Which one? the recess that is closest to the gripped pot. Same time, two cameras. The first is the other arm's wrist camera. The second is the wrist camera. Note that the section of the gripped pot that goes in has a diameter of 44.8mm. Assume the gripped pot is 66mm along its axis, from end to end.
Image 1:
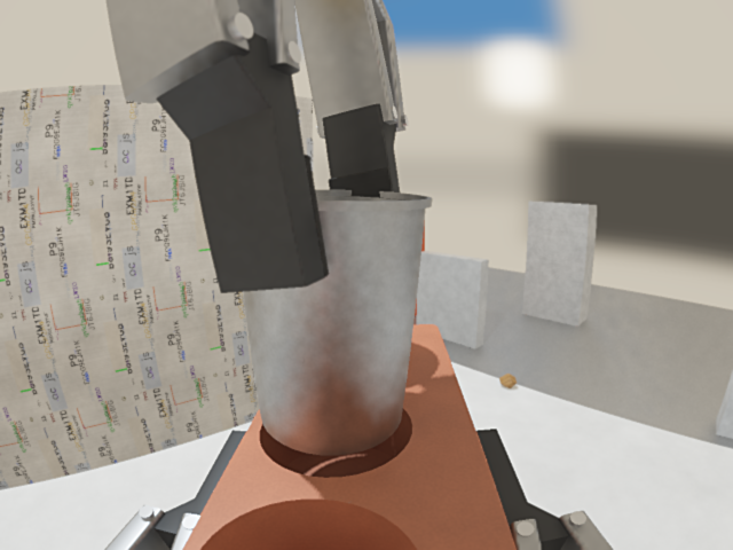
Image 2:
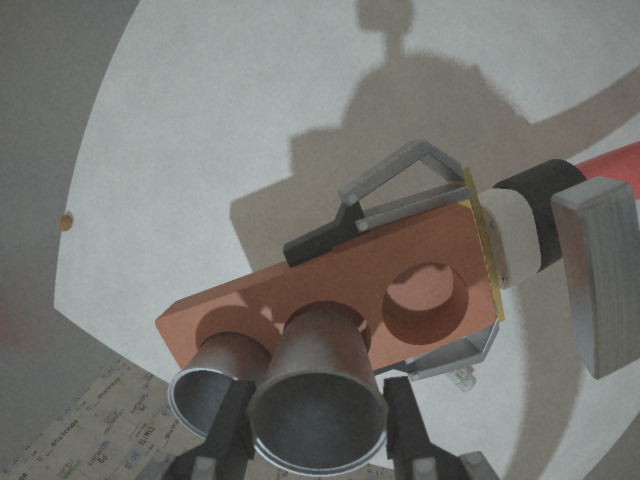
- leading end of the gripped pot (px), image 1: [331, 408]
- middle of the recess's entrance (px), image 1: [335, 426]
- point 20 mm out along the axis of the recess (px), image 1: [330, 371]
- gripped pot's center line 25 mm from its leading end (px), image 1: [330, 338]
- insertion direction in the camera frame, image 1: [0.04, 0.98, 0.21]
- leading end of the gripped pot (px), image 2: [321, 349]
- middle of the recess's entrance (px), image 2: [326, 341]
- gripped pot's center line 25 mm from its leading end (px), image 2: [320, 373]
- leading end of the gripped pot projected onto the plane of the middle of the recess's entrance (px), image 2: [322, 344]
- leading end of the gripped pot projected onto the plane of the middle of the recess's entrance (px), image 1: [332, 421]
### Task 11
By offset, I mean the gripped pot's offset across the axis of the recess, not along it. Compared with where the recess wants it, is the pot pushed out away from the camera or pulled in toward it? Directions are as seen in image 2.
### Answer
Pushed out
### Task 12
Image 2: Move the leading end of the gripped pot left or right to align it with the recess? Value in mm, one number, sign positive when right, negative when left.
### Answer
2
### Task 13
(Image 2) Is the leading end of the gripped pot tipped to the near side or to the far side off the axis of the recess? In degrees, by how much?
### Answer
far side, 5°
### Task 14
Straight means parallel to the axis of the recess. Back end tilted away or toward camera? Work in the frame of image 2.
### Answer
toward
